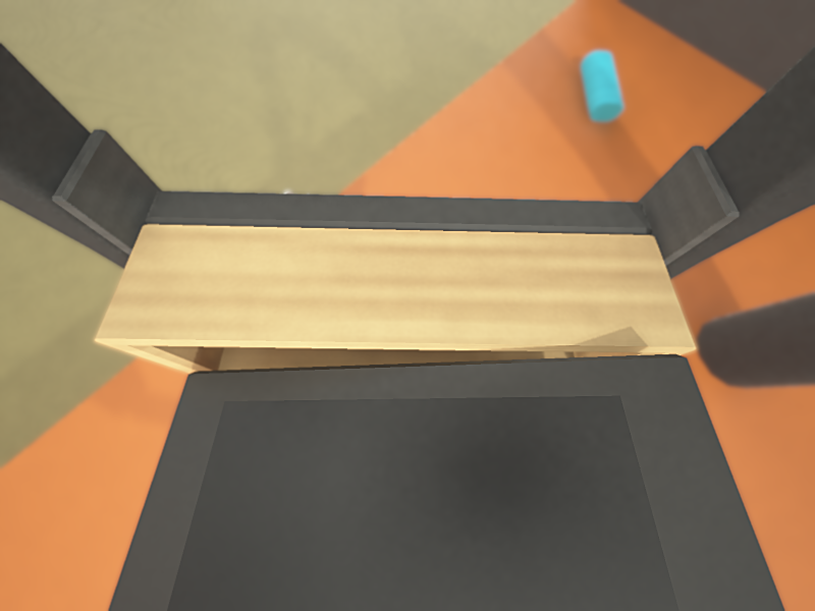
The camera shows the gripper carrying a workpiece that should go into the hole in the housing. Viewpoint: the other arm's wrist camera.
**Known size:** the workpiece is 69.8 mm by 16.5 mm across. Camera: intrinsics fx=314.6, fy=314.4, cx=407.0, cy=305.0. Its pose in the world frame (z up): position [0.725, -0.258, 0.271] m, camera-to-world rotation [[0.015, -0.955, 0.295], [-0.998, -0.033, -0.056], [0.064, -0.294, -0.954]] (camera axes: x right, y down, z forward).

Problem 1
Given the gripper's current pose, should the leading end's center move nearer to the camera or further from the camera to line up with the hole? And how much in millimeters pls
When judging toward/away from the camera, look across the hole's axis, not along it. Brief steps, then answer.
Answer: Leading end at [411, 376], hole at [400, 367]
Gap along the axis ≈ 2.2 mm
Pushed straight in, it lands at [411, 363]
Its miss has a component of 3.9 px nearer to the camera
Scale that way ≈ 1.35 px/mm
Offset = 3.9 / 1.35 = 2.9 mm
Answer: 2.9 mm further
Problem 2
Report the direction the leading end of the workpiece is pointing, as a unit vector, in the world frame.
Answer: [0.99, -0.02, -0.16]
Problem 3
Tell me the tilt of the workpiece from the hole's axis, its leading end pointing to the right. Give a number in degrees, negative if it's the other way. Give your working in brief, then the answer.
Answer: Leading end at [411, 376]
20 mm back along its center line: [408, 524]
If it were straight, that would be at [410, 523]
The difference has a component of 2.3 px to the left
At about 7.35 px/mm, that's 2.3 / 7.35 = 0.3 mm
Its rear end leans asin(0.3 / 20) = 1° that way, so its leading end points to the right
Answer: 1
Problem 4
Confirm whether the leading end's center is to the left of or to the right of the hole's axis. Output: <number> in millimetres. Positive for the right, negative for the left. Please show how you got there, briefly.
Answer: Leading end at [411, 376], hole at [400, 367]
Gap along the axis ≈ 2.2 mm
Pushed straight in, it lands at [411, 363]
Its miss has a component of 10.7 px to the right
Scale that way ≈ 5.87 px/mm
Offset = 10.7 / 5.87 = 1.8 mm
Answer: 1.8
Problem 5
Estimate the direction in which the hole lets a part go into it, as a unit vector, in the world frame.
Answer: [0.99, 0.00, -0.12]
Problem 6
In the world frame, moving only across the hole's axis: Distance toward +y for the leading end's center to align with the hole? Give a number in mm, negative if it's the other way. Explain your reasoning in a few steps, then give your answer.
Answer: Move to the right ≈ -1.8 mm, along [0.01, -1.00, 0.06]
Move further from the camera ≈ 2.9 mm, along [-0.12, -0.06, -0.99]
y: -1.8 × -1.0 + 2.9 × -0.06 = 1.6 mm
Answer: 1.6
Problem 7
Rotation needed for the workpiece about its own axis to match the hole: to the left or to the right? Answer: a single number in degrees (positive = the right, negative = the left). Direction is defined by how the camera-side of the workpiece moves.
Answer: 13
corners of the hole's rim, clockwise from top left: [137, 347], [655, 354], [579, 381], [216, 376]
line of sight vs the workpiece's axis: 76°
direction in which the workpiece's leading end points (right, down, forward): [0.02, -0.89, 0.45]
